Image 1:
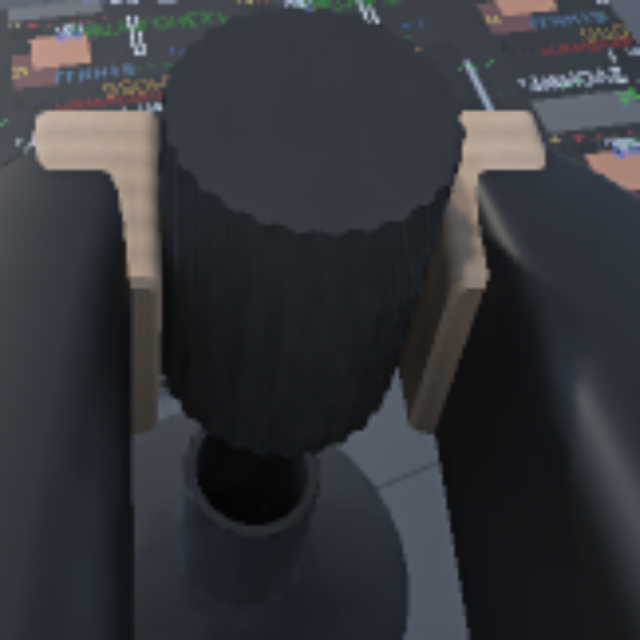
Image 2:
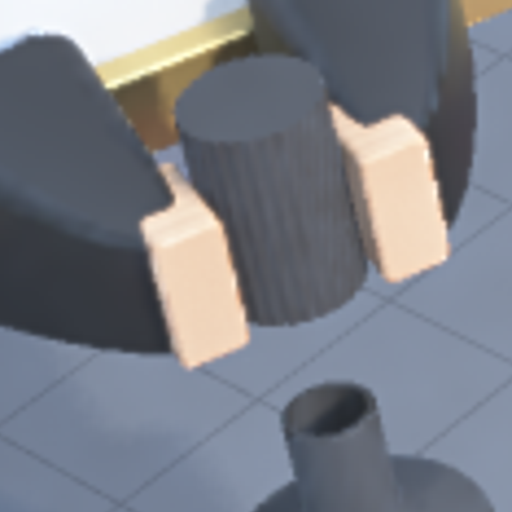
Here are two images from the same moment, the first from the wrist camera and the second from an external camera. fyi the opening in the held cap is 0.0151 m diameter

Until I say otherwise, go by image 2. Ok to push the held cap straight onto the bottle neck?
Yes. It's lined up and straight, so guide it straight on.
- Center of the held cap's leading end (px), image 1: [273, 342]
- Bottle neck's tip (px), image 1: [251, 469]
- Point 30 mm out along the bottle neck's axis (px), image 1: [279, 295]
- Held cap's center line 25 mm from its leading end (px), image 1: [305, 149]
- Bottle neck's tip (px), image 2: [328, 410]
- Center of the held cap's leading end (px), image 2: [294, 280]
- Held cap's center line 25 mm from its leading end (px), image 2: [255, 124]
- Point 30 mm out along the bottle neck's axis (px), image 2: [283, 229]
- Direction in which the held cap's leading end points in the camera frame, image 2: [0.14, 0.81, 0.57]
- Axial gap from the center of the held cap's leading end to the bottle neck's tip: 22.1 mm
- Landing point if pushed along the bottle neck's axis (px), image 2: [327, 413]
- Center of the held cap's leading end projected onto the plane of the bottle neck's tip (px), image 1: [253, 463]
